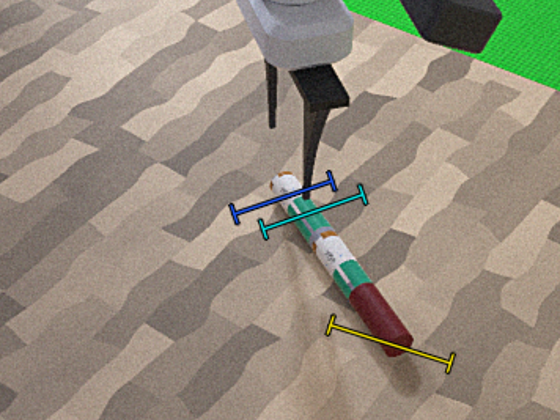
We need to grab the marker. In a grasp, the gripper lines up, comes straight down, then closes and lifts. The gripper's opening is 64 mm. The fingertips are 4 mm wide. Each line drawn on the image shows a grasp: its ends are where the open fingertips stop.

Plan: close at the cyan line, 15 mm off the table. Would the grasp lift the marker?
No
